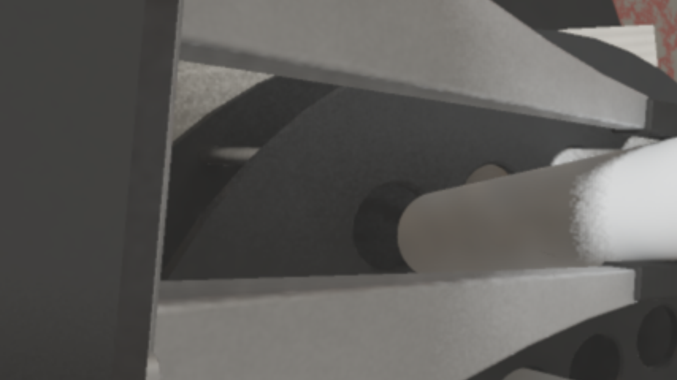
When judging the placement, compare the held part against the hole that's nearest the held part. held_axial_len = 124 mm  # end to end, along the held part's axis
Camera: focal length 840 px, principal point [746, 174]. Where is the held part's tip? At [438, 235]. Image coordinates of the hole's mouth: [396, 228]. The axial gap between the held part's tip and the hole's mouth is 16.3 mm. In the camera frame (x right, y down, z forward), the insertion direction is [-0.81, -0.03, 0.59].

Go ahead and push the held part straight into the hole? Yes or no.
No. Swing the held part's rear end 7.7 degrees toward the bottom of the picture and 7.6 degrees further from the camera, pivoting on its leading end. Shift the held part 0.06 cm toward the top of the picture and 0.19 cm nearer to the camera. Then push it straight in.
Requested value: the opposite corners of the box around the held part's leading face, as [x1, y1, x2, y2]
[400, 197, 473, 274]
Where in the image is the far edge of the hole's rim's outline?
[435, 232]
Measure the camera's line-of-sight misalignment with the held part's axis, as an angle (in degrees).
27.7
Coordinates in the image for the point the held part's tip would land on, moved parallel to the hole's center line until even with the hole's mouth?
[402, 231]
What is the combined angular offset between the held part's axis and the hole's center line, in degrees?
10.8
